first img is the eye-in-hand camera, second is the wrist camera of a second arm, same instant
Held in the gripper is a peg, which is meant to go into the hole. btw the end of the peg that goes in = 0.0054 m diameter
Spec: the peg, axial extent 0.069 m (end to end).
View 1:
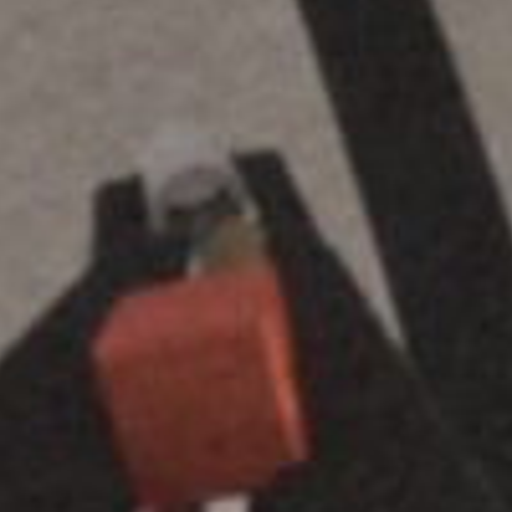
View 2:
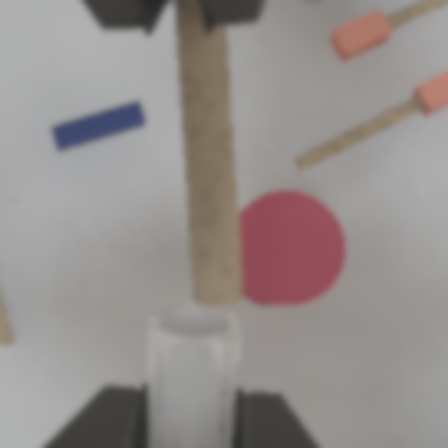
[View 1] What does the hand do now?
Swing the peg's tail end 6° right and 4° down in the image, pivoting on its tip. Move the peg 3 mm left and 2 mm up in the image. Then push it straight in.
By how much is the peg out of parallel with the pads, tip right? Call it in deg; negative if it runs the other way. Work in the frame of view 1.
0
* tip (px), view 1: (236, 245)
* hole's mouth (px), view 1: (201, 215)
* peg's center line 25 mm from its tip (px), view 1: (227, 288)
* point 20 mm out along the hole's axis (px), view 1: (216, 260)
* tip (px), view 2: (218, 298)
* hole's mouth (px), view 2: (194, 322)
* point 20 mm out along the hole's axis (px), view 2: (199, 150)
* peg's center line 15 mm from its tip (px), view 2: (209, 163)
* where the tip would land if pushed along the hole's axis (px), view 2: (216, 333)
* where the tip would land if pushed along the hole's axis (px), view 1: (232, 236)
